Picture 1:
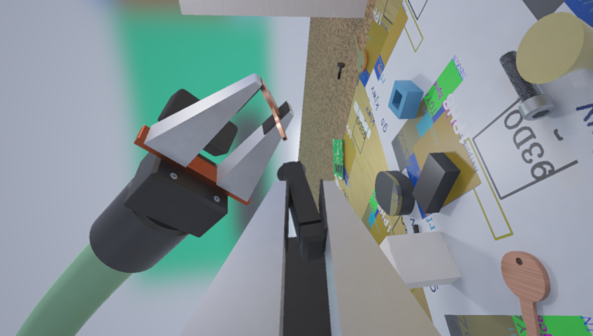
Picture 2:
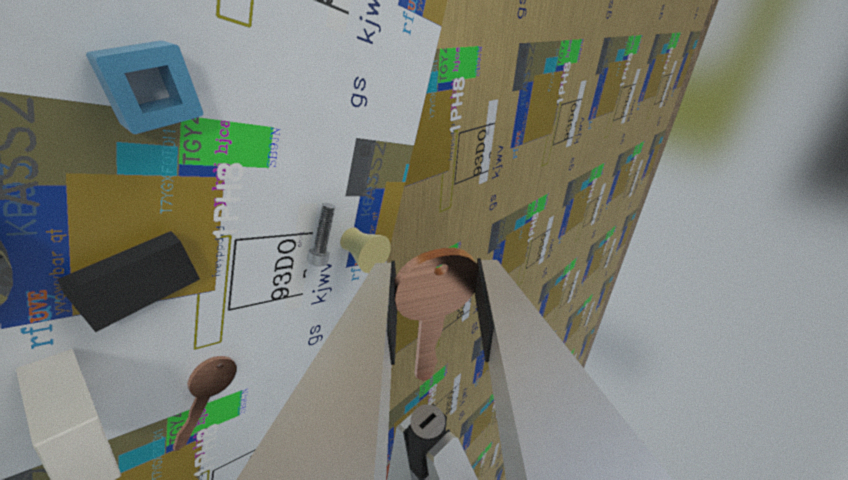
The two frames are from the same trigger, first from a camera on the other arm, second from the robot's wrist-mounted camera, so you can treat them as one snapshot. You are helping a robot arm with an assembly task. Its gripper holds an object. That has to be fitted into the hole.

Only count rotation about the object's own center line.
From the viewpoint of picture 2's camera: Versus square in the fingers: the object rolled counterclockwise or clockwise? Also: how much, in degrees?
18° counterclockwise

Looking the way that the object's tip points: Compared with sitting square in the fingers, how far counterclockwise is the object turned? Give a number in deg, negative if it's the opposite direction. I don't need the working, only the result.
18

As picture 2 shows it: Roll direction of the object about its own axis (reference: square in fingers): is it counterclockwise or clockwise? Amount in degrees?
18° counterclockwise
